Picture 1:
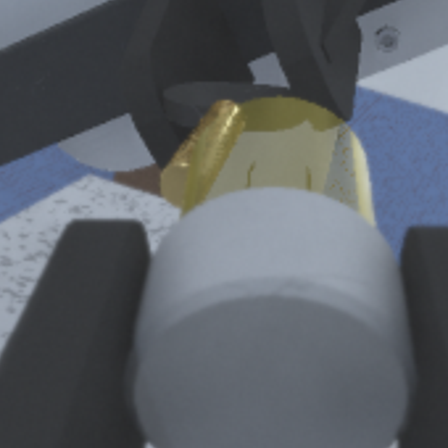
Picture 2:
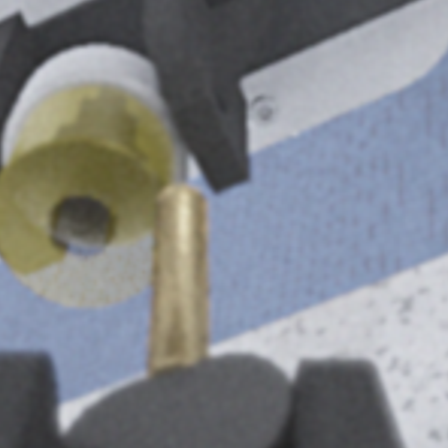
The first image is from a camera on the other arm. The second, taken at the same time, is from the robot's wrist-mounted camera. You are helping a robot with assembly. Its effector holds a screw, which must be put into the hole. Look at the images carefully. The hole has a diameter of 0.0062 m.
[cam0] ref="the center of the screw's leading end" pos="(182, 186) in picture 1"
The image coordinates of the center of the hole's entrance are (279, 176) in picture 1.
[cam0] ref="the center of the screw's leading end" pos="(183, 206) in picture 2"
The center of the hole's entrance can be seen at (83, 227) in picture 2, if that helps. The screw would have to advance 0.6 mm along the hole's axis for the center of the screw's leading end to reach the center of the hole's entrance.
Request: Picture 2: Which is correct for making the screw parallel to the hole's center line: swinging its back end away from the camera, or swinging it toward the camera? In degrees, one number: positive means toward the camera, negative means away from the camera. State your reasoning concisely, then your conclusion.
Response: If it were straight, the screw would be seen about 20° from end-on
It's seen about 32° from end-on
Its back end leans 32 - 20 = 12° away from the camera, so its tip points toward the camera
Answer: +12

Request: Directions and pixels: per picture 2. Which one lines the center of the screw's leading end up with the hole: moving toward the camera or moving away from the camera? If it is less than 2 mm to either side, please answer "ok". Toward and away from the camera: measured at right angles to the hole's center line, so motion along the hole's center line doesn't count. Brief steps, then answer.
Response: Picture 2: tip at (183, 206), hole at (83, 227)
Picture 1: tip at (182, 186), hole at (279, 176)
Let g be the gap along the axis, d the offset away from picture 2's camera, and s the offset to the right in picture 2
s ≈ 9.0 mm
In picture 2 it looks -4.1 mm out along the axis: 0.38 g + 0.92 d - 0.11 s = -4.1
In picture 1 it looks -1.4 mm out along the axis: 0.5 g - 0.73 d - 0.47 s = -1.4
Solving: g = 0.5 mm, d = -3.6 mm
Answer: Away

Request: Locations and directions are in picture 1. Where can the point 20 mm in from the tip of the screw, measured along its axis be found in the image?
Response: (219, 129)

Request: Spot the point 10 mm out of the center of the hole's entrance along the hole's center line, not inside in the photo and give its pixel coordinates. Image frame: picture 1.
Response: (280, 130)

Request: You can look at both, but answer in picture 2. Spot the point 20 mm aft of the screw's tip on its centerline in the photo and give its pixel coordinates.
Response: (178, 343)

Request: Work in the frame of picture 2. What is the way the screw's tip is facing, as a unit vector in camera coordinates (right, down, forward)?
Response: [-0.04, -0.68, 0.73]

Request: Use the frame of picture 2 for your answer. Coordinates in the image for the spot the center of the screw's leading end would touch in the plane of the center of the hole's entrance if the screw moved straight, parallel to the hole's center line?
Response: (183, 204)

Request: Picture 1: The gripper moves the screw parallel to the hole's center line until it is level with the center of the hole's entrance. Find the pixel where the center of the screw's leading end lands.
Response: (182, 189)
